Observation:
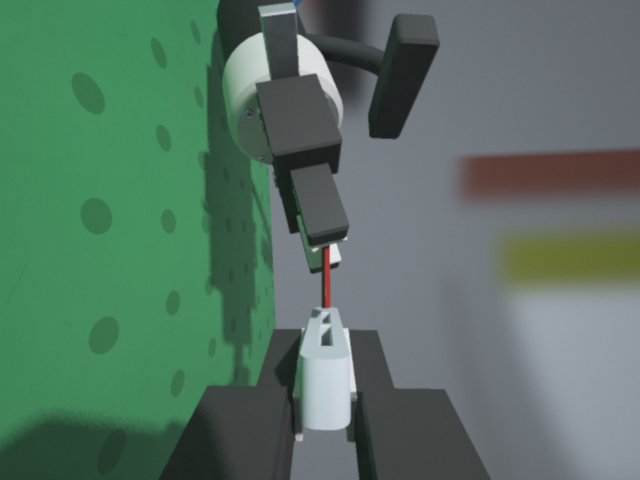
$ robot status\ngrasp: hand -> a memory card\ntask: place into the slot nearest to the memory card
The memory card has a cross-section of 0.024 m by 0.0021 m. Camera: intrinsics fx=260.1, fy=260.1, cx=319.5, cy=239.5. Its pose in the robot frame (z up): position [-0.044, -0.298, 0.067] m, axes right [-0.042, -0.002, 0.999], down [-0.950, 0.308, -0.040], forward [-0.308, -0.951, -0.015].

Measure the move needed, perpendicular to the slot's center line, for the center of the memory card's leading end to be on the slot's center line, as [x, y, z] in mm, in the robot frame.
[0.0, -0.1, 0.0]
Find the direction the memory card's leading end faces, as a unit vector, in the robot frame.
[-0.83, 0.55, -0.03]
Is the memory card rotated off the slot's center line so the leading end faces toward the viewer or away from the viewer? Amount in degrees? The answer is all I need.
toward, 10 deg
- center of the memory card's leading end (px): (325, 308)
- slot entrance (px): (325, 317)
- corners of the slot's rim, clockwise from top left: (322, 312), (328, 312), (329, 323), (321, 323)
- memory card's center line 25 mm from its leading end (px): (325, 253)
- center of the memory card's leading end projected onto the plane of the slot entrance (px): (325, 317)
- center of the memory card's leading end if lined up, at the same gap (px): (325, 308)
